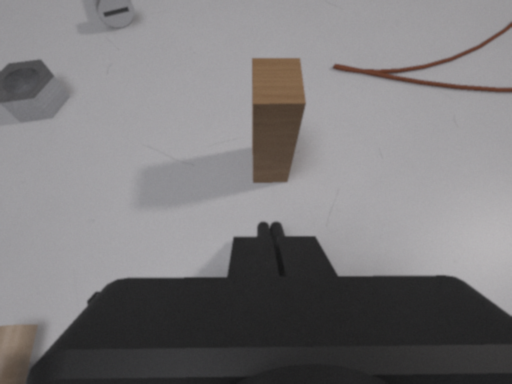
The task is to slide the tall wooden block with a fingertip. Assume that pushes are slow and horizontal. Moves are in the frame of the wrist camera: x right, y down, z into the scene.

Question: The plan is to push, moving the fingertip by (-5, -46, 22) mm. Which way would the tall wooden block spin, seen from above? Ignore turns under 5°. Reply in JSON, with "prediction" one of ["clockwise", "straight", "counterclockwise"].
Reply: {"prediction": "clockwise"}
